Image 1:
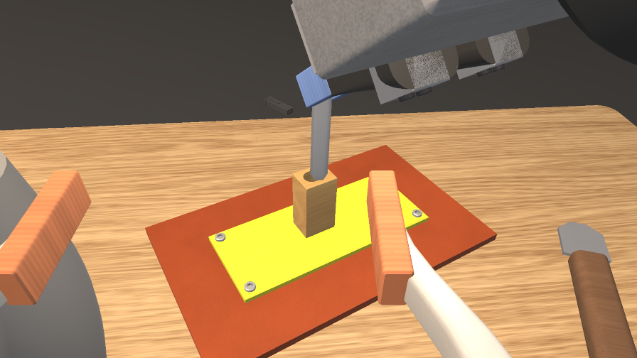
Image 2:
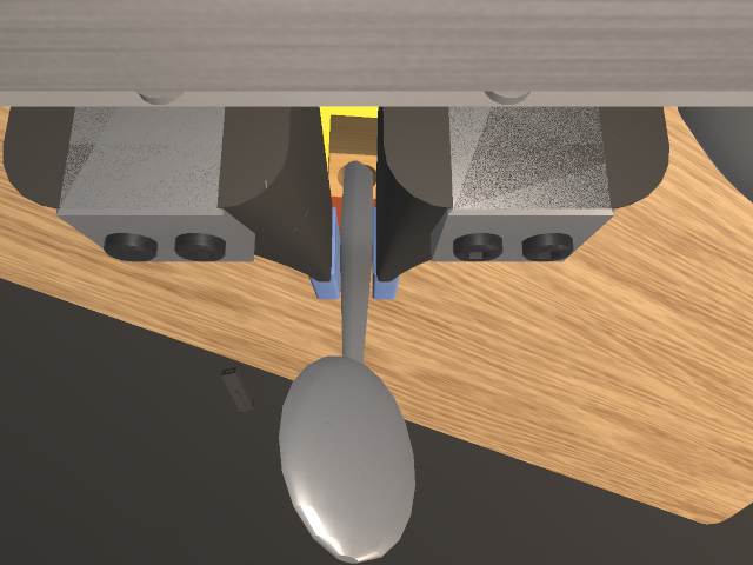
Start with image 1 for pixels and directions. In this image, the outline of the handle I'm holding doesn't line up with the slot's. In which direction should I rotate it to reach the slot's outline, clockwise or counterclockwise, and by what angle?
Counterclockwise, 26°.

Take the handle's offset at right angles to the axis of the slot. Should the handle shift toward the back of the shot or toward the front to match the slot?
Toward the back

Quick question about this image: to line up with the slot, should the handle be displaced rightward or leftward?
It should be displaced leftward.

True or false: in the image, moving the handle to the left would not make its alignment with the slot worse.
True

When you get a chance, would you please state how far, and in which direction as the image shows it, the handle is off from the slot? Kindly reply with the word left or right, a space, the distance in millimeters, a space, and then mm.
right 2.1 mm

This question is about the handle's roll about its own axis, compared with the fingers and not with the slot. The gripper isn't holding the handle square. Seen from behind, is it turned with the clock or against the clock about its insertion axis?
It's turned with the clock.

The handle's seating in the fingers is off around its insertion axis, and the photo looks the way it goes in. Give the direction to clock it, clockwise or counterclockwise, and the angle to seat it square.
counterclockwise, 31°

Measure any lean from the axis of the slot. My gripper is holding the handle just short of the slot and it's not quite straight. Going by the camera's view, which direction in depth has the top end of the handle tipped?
Away from the camera

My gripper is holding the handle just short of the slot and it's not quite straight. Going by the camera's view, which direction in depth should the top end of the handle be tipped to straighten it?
Toward the camera

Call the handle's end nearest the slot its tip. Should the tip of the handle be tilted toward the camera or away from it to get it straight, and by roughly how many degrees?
Away from the camera, 3°
